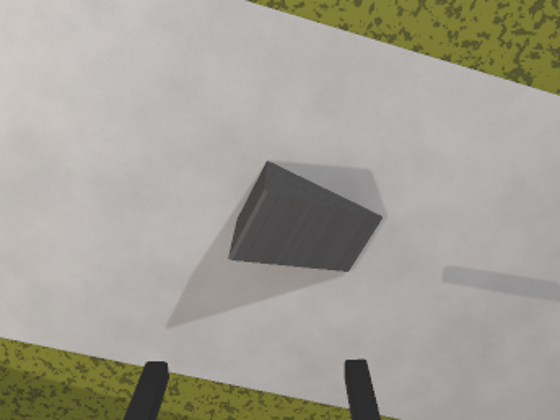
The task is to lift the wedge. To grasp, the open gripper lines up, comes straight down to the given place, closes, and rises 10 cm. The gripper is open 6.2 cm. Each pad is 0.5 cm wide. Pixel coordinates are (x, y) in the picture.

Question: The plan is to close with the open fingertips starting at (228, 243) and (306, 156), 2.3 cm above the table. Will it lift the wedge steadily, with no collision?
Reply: Yes.
